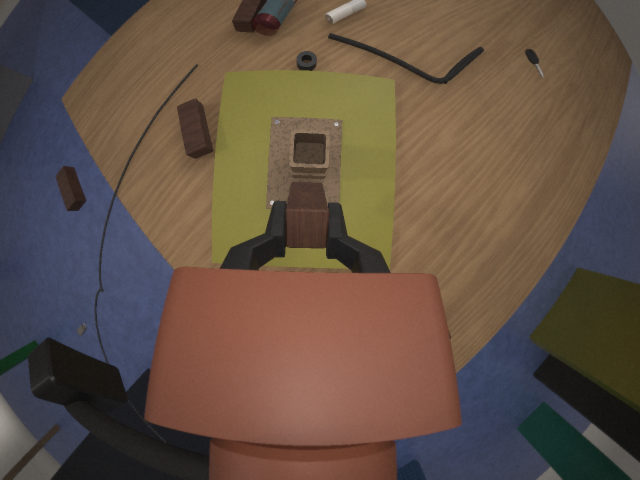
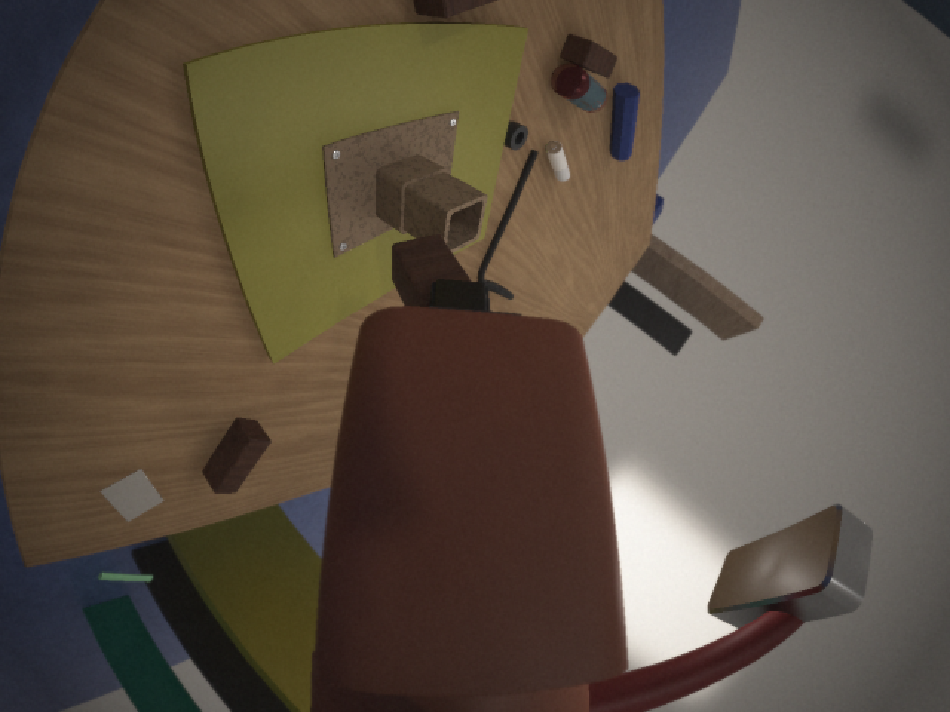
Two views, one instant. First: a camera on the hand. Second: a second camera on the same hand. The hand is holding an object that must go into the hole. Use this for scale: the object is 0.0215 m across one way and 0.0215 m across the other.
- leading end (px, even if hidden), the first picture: (306, 196)
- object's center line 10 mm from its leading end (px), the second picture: (423, 272)
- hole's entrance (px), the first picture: (309, 148)
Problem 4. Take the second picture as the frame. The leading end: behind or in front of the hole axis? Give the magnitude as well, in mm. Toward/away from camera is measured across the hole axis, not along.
25 mm in front
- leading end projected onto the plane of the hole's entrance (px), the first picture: (306, 197)
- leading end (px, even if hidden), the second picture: (415, 257)
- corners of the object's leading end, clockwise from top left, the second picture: (393, 243), (438, 234), (434, 269), (393, 279)
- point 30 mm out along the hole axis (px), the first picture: (310, 137)
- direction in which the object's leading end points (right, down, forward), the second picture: [-0.44, -0.76, 0.47]
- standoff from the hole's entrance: 4 mm
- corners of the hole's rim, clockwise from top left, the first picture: (294, 132), (326, 134), (325, 164), (292, 163)
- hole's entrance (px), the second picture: (464, 226)
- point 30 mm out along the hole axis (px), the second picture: (513, 257)
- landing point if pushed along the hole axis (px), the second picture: (409, 252)
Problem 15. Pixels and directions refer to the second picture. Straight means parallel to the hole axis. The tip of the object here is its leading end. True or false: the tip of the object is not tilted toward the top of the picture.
False
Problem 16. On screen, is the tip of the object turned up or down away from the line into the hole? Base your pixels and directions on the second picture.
up
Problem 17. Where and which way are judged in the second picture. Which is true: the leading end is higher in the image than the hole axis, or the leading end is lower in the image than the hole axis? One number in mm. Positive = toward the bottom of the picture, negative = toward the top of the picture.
24
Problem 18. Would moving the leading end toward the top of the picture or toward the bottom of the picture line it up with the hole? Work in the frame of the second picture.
up
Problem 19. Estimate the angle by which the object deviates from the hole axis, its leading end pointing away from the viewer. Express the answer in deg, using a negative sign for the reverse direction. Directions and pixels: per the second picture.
14
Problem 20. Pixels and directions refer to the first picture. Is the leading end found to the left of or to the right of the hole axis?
left
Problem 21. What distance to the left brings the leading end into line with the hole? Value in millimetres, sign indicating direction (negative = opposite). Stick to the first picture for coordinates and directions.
-2
